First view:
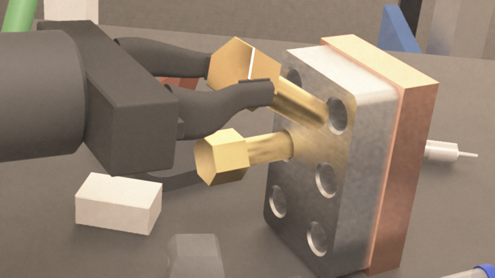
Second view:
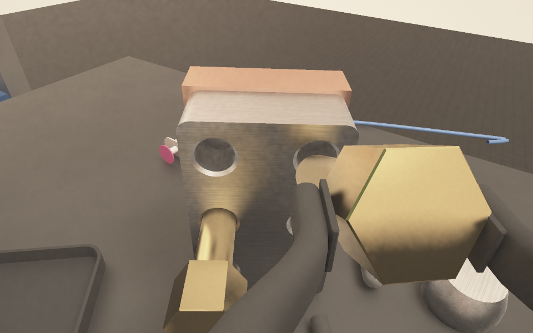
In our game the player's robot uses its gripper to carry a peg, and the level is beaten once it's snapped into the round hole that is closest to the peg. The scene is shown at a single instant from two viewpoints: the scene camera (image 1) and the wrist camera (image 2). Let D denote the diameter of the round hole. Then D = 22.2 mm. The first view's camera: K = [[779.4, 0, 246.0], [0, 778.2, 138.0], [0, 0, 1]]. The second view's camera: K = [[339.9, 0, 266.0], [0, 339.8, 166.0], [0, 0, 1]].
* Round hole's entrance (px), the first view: [335, 115]
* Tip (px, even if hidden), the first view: [317, 116]
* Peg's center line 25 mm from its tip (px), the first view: [295, 104]
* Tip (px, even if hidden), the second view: [315, 175]
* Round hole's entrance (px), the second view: [317, 160]
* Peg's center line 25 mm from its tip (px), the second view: [331, 181]
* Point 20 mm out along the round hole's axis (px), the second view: [322, 184]
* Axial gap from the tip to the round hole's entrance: 13 mm
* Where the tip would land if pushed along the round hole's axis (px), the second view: [311, 159]
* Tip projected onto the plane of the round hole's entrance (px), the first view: [333, 113]
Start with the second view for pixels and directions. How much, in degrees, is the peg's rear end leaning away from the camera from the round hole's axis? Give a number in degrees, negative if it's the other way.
-30
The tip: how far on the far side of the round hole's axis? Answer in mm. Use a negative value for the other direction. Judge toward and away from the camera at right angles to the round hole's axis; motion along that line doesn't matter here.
-1
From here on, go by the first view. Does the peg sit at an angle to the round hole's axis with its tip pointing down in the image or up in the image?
Down
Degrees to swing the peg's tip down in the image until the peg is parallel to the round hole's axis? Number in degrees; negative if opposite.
-24
